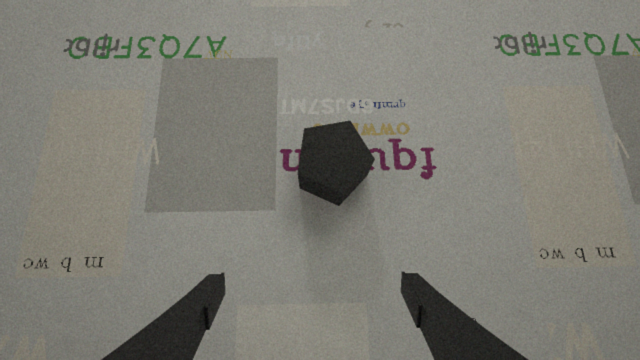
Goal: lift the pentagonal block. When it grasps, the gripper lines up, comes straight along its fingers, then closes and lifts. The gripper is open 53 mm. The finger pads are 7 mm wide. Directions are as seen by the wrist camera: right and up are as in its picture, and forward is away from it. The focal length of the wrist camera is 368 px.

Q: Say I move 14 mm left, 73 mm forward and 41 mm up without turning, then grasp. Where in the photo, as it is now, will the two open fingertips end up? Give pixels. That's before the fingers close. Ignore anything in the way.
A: (235, 159) and (341, 159)

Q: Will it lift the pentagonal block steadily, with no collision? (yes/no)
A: no

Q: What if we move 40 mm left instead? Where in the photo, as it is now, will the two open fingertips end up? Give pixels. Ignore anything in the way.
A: (94, 282) and (270, 281)

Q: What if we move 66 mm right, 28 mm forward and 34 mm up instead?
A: (418, 172) and (557, 172)

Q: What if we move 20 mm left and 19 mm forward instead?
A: (182, 267) and (333, 266)

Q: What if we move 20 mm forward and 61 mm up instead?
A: (239, 93) and (388, 94)
